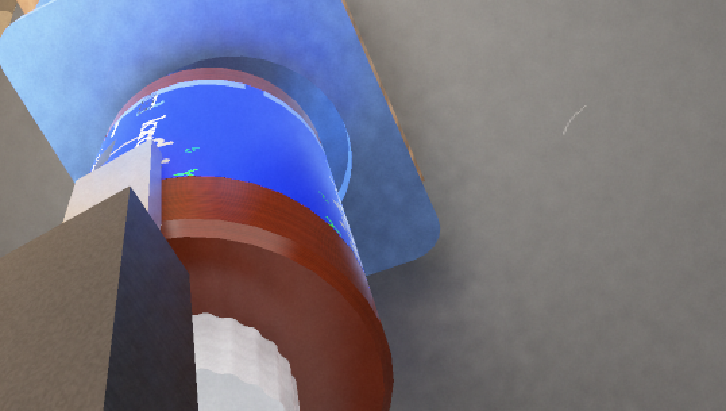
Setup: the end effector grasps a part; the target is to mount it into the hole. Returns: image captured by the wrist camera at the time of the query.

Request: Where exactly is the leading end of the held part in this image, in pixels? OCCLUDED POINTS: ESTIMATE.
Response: (211, 170)
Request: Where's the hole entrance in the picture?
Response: (233, 165)
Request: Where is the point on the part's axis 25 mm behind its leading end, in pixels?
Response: (209, 215)
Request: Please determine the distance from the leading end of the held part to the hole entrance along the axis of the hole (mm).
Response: 7.7
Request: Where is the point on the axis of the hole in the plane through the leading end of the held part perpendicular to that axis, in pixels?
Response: (233, 178)
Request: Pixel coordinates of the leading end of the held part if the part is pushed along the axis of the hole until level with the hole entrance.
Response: (212, 158)
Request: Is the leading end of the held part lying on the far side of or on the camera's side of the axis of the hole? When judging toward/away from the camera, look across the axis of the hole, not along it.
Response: camera's side
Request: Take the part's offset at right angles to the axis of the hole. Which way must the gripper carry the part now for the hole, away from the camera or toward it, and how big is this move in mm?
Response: Away from the camera, 2.2 mm.
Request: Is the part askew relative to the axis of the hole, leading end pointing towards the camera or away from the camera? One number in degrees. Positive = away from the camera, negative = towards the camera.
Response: 3
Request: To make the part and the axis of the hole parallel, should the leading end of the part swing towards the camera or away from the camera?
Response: towards
